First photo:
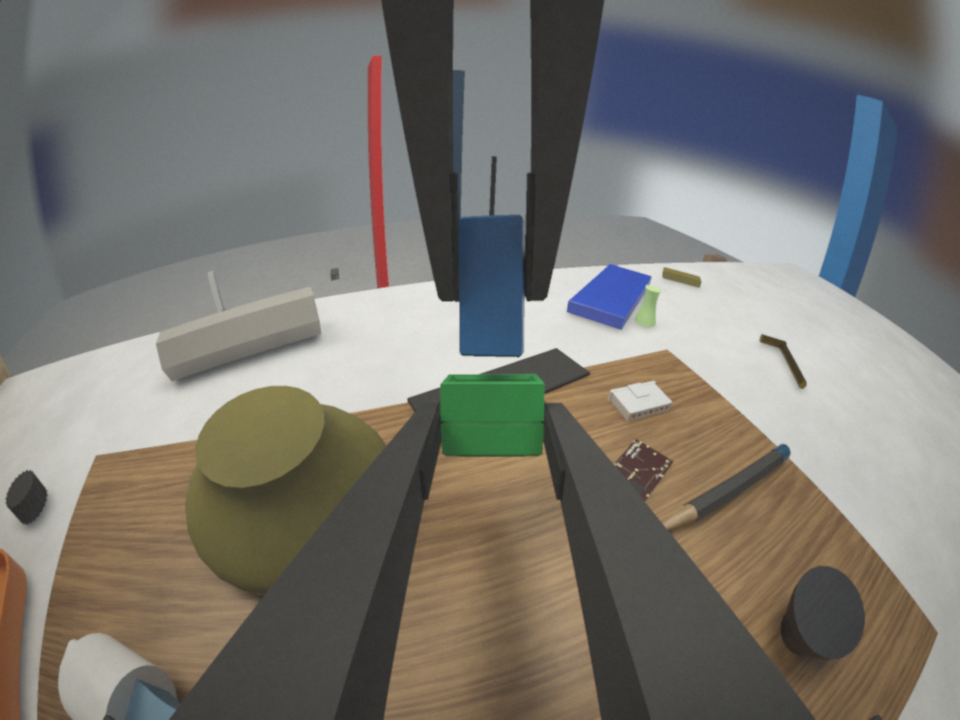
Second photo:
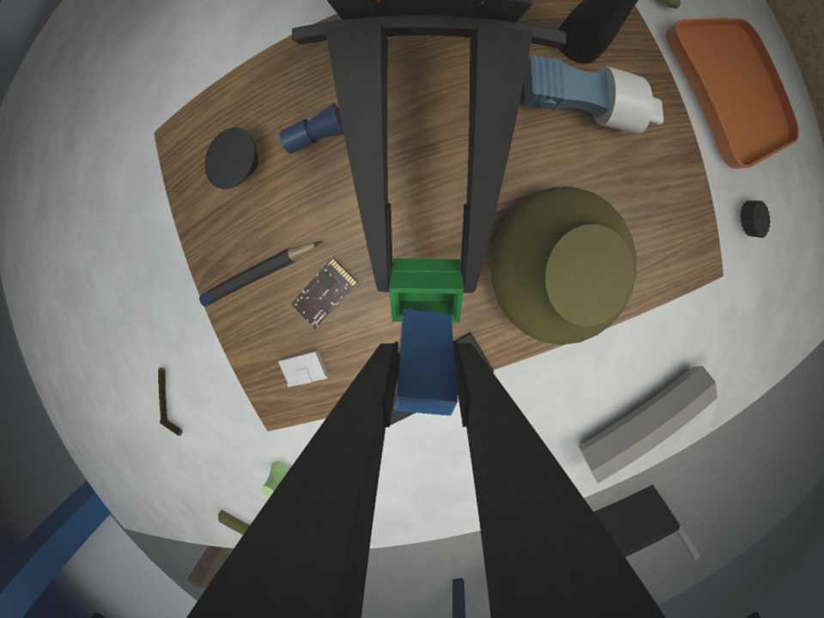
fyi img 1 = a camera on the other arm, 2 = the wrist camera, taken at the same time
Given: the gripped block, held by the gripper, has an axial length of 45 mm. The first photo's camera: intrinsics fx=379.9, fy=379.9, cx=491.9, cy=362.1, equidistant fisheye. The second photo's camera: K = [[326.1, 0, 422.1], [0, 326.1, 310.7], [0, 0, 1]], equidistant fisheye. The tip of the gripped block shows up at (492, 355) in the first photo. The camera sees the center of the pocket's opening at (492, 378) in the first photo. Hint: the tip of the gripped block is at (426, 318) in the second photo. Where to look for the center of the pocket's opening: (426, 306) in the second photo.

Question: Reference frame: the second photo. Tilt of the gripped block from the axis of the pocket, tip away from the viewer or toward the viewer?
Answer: Away
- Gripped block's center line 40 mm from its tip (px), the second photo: (425, 396)
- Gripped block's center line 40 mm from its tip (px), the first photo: (492, 232)
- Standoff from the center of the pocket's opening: 7 mm
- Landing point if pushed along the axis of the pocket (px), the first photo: (492, 378)
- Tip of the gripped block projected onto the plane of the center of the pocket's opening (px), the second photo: (426, 306)
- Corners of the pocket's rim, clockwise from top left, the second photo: (397, 295), (455, 295), (453, 317), (399, 317)
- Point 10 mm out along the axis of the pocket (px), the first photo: (492, 347)
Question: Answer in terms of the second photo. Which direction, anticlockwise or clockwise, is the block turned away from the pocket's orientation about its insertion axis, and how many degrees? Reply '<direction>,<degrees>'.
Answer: clockwise,10
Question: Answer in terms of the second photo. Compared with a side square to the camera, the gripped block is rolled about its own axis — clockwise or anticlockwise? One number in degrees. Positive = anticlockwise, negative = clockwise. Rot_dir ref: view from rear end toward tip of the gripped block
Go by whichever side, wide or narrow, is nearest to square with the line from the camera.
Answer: -10
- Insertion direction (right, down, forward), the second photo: [0.01, -0.69, 0.72]
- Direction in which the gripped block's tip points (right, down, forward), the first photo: [0.00, 0.99, 0.15]
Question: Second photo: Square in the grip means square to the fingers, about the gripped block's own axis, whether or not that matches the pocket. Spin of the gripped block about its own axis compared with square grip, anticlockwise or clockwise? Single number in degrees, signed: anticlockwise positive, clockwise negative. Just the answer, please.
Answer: -10
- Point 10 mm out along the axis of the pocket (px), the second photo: (426, 323)
